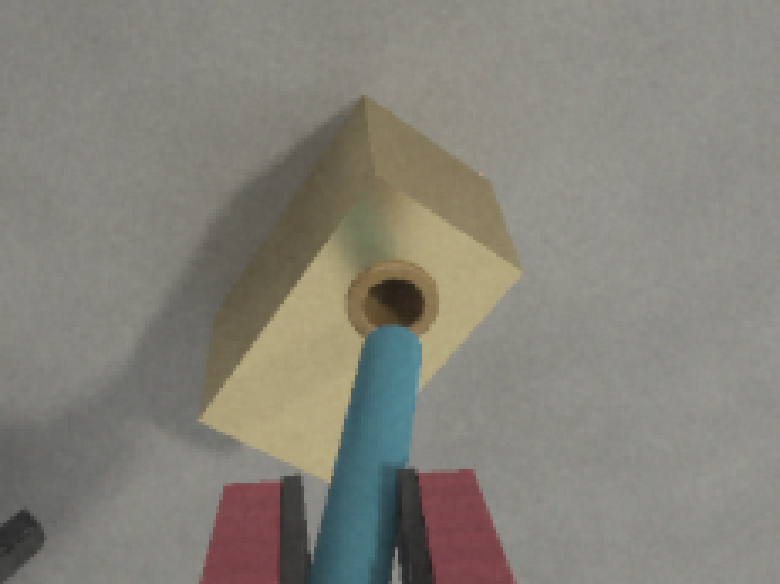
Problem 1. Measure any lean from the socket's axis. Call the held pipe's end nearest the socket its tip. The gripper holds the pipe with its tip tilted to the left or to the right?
The tip is tilted to the right.
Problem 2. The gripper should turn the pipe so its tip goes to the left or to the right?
So the tip goes to the left.
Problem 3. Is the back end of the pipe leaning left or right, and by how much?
Left, 10°
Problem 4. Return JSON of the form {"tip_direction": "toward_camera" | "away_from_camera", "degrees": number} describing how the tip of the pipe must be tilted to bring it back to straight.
{"tip_direction": "toward_camera", "degrees": 2}
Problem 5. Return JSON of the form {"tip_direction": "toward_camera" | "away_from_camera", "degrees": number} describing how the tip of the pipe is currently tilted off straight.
{"tip_direction": "away_from_camera", "degrees": 2}
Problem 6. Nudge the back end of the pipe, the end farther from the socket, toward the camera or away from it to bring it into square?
Away from it
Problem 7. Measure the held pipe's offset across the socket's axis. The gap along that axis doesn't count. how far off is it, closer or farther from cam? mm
farther, 2.1 mm
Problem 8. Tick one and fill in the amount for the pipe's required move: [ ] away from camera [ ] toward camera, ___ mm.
Toward camera, 2.1 mm
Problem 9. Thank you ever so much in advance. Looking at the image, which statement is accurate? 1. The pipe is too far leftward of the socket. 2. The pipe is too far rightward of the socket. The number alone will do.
1
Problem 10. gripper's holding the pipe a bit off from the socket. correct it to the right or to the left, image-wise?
to the right
